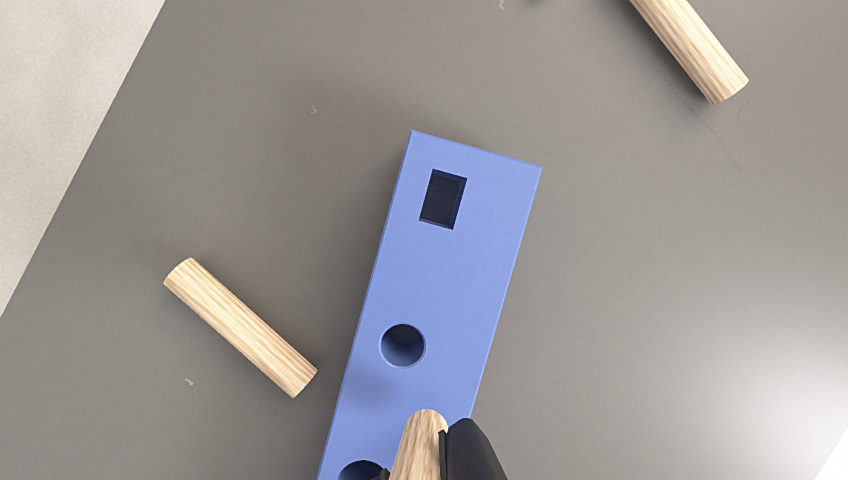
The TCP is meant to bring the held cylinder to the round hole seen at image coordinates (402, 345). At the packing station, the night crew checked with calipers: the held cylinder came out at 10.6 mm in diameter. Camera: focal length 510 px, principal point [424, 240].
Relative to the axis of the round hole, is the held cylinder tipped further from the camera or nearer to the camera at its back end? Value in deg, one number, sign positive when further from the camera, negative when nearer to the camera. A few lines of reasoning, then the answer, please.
Leading end at [426, 431]
20 mm back along its center line: [422, 459]
If it were straight, that would be at [428, 476]
The difference has a component of 15.9 px nearer to the camera
At about 4.76 px/mm, that's 15.9 / 4.76 = 3.3 mm
Its back end leans asin(3.3 / 20) = 9° that way, so its leading end points further from the camera
So: -9

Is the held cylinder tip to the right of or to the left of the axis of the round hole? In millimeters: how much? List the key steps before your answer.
Leading end at [426, 431], round hole at [402, 345]
Gap along the axis ≈ 8.6 mm
Pushed straight in, it lands at [425, 416]
Its miss has a component of 24.7 px to the right
Scale that way ≈ 3.9 px/mm
Offset = 24.7 / 3.9 = 6.3 mm
So: 6.3 mm right

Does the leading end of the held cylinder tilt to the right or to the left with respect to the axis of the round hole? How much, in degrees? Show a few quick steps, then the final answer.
Leading end at [426, 431]
20 mm back along its center line: [422, 459]
If it were straight, that would be at [428, 476]
The difference has a component of 6.2 px to the left
At about 4.94 px/mm, that's 6.2 / 4.94 = 1.3 mm
Its back end leans asin(1.3 / 20) = 4° that way, so its leading end points to the right
So: 4 deg right

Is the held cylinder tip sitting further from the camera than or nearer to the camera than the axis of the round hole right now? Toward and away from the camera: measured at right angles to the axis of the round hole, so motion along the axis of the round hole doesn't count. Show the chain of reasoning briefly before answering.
Leading end at [426, 431], round hole at [402, 345]
Gap along the axis ≈ 8.6 mm
Pushed straight in, it lands at [425, 416]
Its miss has a component of 70.2 px further from the camera
Scale that way ≈ 3.8 px/mm
Offset = 70.2 / 3.8 = 18.5 mm
So: further
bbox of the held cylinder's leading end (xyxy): [404, 409, 448, 453]
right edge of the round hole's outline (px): [424, 346]
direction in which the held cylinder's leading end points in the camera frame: [0.05, 0.09, 0.99]
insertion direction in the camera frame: [-0.01, -0.08, 1.00]
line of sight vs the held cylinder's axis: 16 deg
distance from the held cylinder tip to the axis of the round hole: 19.5 mm
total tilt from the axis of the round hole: 10 deg
